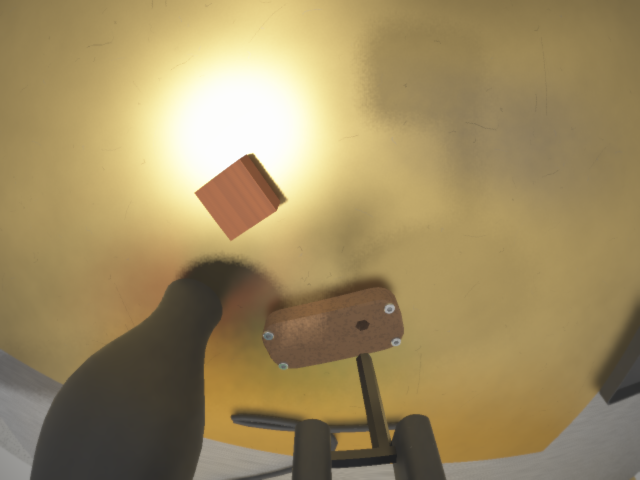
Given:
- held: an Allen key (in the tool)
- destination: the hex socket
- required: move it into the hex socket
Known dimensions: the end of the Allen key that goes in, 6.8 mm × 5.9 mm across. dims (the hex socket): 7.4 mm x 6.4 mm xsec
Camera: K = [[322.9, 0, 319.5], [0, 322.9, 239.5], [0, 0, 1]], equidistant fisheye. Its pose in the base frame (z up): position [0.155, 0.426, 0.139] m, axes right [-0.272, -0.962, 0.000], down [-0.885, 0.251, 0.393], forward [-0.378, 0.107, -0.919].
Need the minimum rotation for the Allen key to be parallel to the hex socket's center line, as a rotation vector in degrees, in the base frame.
[-2, 0, 0]

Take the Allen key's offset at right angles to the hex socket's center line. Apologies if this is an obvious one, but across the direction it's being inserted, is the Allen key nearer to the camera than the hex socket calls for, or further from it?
nearer

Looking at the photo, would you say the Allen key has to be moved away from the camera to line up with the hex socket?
Yes

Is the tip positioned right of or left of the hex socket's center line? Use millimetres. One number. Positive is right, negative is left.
-2.0

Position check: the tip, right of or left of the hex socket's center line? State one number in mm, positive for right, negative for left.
-2.0

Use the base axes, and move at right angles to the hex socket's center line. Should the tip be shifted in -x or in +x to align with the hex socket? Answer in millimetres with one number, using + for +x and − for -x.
-2.6

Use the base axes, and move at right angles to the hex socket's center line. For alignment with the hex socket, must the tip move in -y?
Yes

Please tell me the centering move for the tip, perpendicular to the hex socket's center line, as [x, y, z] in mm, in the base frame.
[-2.6, -1.8, 0.0]

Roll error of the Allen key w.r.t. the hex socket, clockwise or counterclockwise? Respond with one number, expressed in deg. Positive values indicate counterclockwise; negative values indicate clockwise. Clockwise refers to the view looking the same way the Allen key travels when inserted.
-16

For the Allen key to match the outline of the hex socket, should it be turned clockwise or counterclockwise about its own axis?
Counterclockwise

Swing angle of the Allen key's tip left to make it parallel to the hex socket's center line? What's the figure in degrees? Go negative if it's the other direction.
-2

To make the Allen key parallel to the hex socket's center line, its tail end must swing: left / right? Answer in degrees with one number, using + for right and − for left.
-2

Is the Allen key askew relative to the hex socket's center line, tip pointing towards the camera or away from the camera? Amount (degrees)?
Away, 1°

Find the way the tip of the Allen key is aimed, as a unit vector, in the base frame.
[-0.01, 0.04, -1.00]
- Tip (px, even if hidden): [363, 357]
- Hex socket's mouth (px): [362, 325]
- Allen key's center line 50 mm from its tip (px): [384, 457]
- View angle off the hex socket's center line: 39°
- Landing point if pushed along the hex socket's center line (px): [357, 322]
